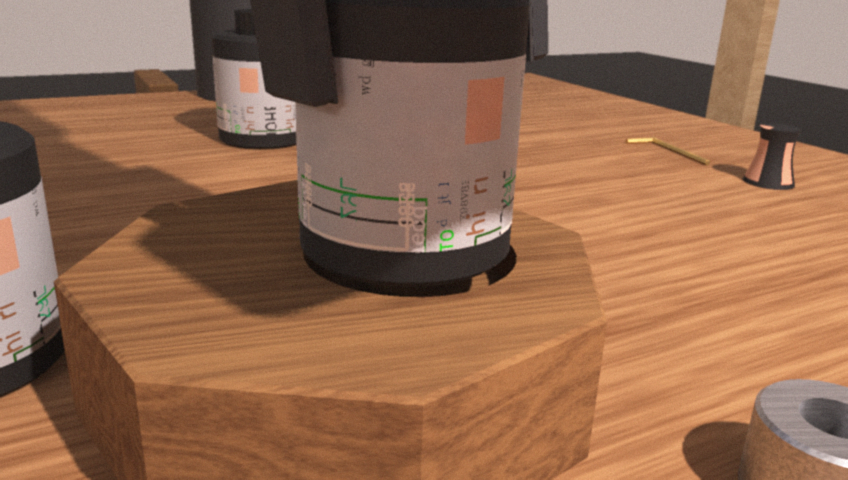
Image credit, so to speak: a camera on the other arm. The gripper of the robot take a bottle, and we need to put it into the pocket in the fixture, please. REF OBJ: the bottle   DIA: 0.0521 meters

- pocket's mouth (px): (410, 250)
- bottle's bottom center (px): (405, 245)
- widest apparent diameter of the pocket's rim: 213 px
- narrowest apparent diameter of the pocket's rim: 82 px
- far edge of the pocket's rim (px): (411, 214)
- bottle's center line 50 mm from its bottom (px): (410, 40)
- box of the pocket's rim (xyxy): [303, 214, 516, 296]
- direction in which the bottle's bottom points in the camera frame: [-0.03, 0.93, 0.37]
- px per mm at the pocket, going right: 4.0
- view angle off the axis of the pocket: 68°
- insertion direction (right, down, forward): [-0.03, 0.93, 0.37]
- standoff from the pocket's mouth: 2 mm
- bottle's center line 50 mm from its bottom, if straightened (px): (410, 40)
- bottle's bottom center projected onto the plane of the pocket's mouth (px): (405, 251)

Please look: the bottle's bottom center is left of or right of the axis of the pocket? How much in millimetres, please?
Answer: left, 1 mm

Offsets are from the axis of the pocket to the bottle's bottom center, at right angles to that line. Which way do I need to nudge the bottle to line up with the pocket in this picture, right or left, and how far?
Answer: Right, 1 mm

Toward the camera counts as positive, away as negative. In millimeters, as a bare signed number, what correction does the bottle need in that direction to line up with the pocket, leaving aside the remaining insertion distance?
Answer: -1

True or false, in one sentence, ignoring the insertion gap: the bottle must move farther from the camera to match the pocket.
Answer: True, it must move farther from the camera.
